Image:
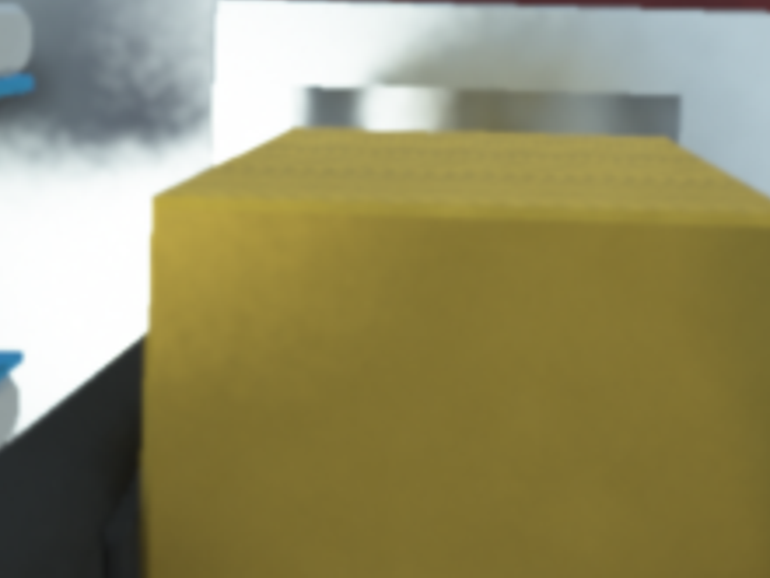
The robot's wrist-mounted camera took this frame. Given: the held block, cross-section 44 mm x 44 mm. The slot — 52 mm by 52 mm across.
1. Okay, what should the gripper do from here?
It's lined up and straight, so push it straight in.
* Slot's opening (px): [481, 283]
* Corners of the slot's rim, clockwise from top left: [292, 84], [681, 95], [669, 482], [282, 470]
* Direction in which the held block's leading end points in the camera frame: [0.01, -0.01, 1.00]
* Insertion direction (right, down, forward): [0.01, -0.01, 1.00]

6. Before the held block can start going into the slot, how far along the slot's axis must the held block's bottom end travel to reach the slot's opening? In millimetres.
Unclear from nearly end-on: roughly 6 to 24 mm. A look from the side would help.
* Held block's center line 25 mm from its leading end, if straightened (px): [471, 377]
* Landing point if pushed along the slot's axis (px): [473, 283]
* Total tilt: 0 degrees
